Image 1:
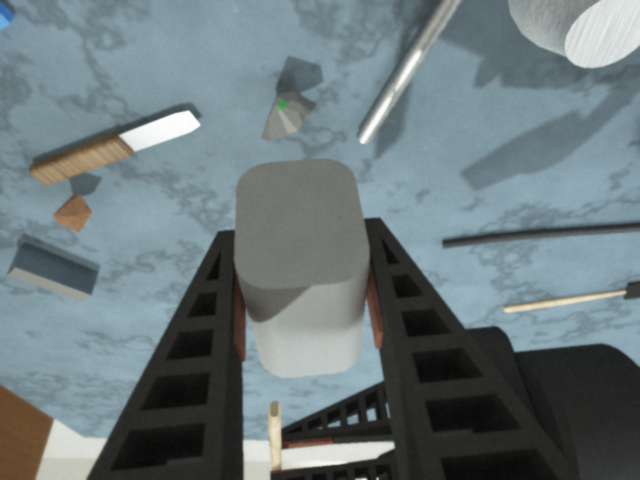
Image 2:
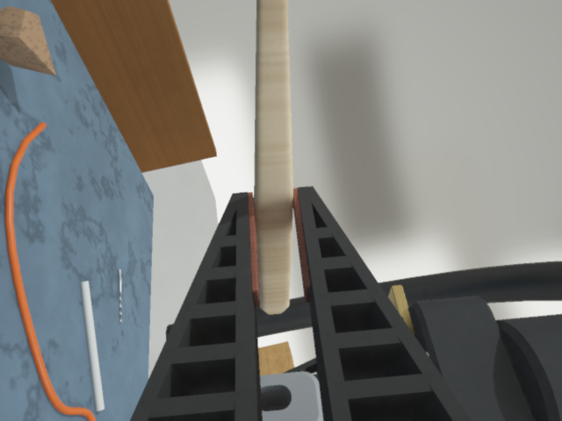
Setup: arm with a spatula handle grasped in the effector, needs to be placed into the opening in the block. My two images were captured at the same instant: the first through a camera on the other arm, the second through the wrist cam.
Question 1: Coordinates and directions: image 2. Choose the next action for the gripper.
Tilt the spatula handle's tail end 4 deg left and 4 deg toward the camera, pivoting on its leading end. Move the spatula handle 5.7 mm left and 11.8 mm toward the camera. Then guide it straight in.

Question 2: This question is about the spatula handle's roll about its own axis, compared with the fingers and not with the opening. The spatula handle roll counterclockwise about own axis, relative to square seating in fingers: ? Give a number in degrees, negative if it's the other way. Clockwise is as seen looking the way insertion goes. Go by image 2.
2
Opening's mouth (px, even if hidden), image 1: [298, 306]
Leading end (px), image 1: [274, 409]
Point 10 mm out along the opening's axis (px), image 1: [301, 325]
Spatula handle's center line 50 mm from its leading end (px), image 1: [276, 459]
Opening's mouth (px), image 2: [273, 397]
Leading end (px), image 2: [274, 310]
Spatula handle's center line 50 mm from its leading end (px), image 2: [273, 208]
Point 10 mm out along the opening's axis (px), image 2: [272, 391]
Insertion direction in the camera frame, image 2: [0.04, 0.62, 0.78]
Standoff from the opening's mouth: 58.2 mm
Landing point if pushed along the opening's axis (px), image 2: [281, 367]
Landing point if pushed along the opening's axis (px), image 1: [252, 325]

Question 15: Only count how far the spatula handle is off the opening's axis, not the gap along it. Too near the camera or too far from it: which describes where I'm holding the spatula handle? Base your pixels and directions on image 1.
Too near the camera.

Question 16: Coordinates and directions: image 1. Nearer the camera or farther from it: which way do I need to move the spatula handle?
Farther from it.

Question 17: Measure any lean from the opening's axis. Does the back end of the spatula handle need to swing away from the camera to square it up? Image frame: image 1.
Yes

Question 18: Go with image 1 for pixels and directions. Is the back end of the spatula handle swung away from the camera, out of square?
No
